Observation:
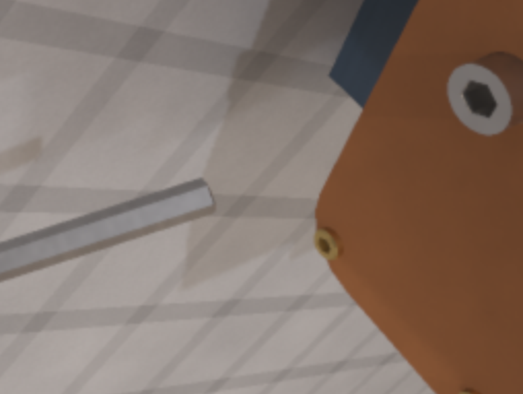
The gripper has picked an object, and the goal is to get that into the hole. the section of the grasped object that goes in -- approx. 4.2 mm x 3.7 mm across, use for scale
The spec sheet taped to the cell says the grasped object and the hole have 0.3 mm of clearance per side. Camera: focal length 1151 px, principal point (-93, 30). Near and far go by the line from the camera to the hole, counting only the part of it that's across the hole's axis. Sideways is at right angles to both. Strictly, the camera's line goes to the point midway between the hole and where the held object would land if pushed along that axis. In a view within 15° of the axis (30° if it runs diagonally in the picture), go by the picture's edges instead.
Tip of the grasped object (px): (209, 194)
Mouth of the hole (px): (478, 99)
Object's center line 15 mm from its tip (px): (82, 235)
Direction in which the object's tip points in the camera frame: [0.95, -0.31, -0.01]
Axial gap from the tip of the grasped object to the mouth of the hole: 37.8 mm
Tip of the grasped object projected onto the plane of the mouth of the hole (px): (449, 93)
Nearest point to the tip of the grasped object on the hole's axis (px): (233, 204)
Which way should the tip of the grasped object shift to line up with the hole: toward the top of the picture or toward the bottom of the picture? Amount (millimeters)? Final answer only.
2.0 mm down
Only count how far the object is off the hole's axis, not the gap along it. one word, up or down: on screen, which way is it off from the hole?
up
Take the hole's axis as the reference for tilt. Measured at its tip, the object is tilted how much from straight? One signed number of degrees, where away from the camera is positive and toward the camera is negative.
-21°
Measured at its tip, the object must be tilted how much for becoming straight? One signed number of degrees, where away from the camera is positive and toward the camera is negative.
+21°
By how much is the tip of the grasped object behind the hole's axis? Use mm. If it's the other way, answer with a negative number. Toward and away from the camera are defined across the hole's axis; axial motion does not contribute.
+3.7
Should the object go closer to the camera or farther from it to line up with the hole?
Closer
